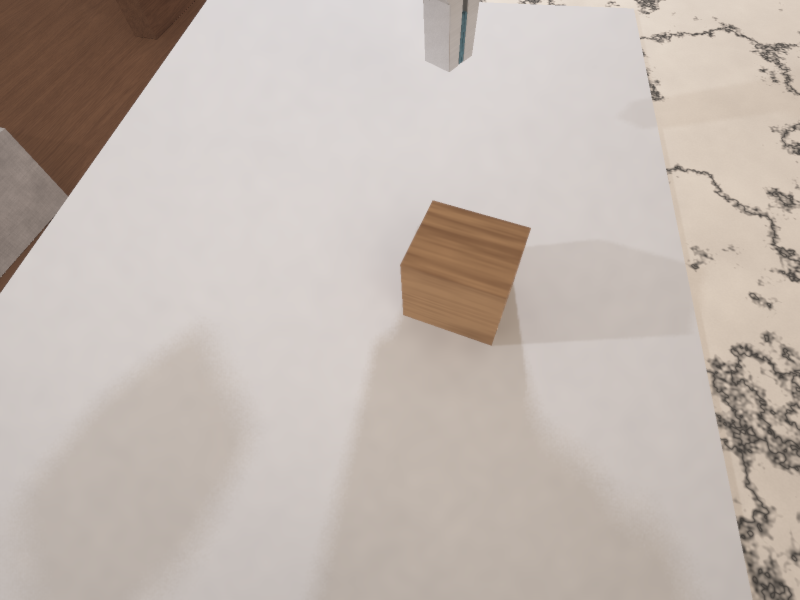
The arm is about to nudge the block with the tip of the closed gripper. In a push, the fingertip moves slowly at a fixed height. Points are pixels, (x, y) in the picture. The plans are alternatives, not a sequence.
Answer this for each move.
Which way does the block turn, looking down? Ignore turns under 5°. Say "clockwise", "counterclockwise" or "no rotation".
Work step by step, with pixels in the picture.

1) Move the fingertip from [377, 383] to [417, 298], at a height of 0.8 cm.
Center of mass: [462, 274]
Looking along the push, its line passes 1.6 cm left of the center of mass.
Pushing on the left turns it clockwise.
Answer: clockwise

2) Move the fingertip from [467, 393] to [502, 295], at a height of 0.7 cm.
Center of mass: [462, 274]
Looking along the push, its line passes 1.8 cm right of the center of mass.
Pushing on the right turns it counterclockwise.
Answer: counterclockwise

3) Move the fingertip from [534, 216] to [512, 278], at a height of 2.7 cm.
Center of mass: [462, 274]
Looking along the push, its line passes 2.0 cm left of the center of mass.
Pushing on the left turns it clockwise.
Answer: clockwise

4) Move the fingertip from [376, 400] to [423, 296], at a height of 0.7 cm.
Center of mass: [462, 274]
Looking along the push, its line passes 1.4 cm left of the center of mass.
Pushing on the left turns it clockwise.
Answer: clockwise

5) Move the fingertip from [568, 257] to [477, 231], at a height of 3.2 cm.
Center of mass: [462, 274]
Looking along the push, its line passes 1.4 cm right of the center of mass.
Pushing on the right turns it counterclockwise.
Answer: counterclockwise
